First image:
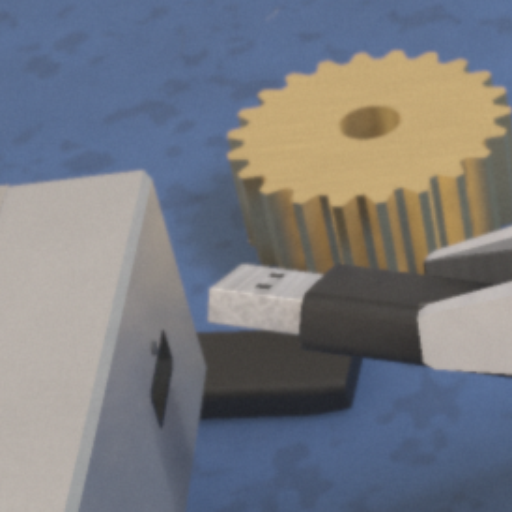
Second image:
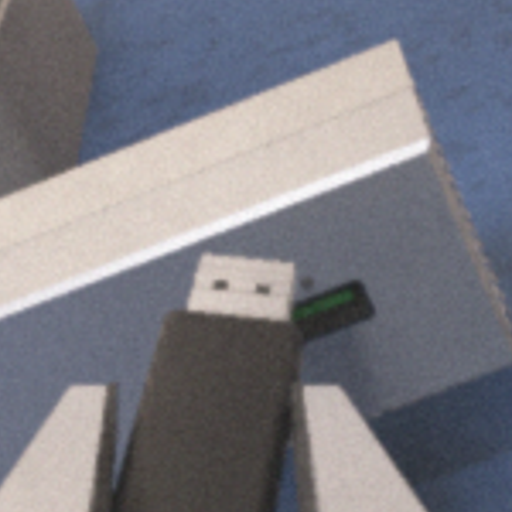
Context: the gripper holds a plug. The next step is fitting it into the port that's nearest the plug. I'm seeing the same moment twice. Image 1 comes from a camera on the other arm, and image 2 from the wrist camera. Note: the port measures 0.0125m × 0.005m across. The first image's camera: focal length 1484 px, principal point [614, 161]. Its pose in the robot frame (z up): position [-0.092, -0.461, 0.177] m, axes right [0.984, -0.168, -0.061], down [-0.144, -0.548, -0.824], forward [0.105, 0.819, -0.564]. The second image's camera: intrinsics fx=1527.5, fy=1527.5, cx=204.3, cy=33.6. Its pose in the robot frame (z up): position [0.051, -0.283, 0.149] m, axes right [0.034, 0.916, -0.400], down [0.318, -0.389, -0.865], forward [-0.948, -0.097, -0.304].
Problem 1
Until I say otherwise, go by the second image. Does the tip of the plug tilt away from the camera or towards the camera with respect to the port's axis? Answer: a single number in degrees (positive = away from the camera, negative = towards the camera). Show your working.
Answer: Tip at [248, 271]
30 mm back along its center line: [208, 447]
If it were straight, that would be at [256, 402]
The difference has a component of 46.3 px away from the camera
At about 7.81 px/mm, that's 46.3 / 7.81 = 5.9 mm
Its rear end leans asin(5.9 / 30) = 11° that way, so its tip points towards the camera
Answer: -11
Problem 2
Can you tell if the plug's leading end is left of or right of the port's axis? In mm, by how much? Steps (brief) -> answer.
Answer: Tip at [248, 271], port at [321, 314]
Gap along the axis ≈ 12.0 mm
Pushed straight in, it lands at [246, 228]
Its miss has a component of 66.2 px left
Scale that way ≈ 7.34 px/mm
Offset = 66.2 / 7.34 = 9.0 mm
Answer: left, 9.0 mm
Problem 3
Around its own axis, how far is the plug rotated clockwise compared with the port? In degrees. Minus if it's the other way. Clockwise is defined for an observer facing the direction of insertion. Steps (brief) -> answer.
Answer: Across its tip, its midline runs from [202, 266] to [295, 275]
Matched to the port, that would run from [206, 281] to [291, 260]
So it's rolled about 24° clockwise
Answer: +24
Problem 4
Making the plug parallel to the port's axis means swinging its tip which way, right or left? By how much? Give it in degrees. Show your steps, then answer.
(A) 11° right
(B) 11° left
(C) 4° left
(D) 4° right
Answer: Tip at [248, 271]
30 mm back along its center line: [208, 447]
If it were straight, that would be at [256, 402]
The difference has a component of 53.7 px left
At about 9.08 px/mm, that's 53.7 / 9.08 = 5.9 mm
Its rear end leans asin(5.9 / 30) = 11° that way, so its tip points right
Answer: B
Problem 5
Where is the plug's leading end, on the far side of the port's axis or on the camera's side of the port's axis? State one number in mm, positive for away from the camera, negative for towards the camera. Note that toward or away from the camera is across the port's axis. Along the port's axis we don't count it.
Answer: -14.2
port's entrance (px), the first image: [162, 378]
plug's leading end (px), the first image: [224, 292]
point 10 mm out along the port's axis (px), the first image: [237, 368]
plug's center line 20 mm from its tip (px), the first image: [380, 313]
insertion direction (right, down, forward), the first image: [-0.99, 0.12, -0.07]
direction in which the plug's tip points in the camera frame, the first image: [-0.99, -0.12, 0.06]
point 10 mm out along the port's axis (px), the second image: [327, 353]
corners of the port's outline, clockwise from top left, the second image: [272, 315], [357, 283], [370, 313], [286, 345]
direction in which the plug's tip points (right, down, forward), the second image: [0.17, -0.52, 0.83]
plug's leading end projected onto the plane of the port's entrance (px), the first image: [127, 304]
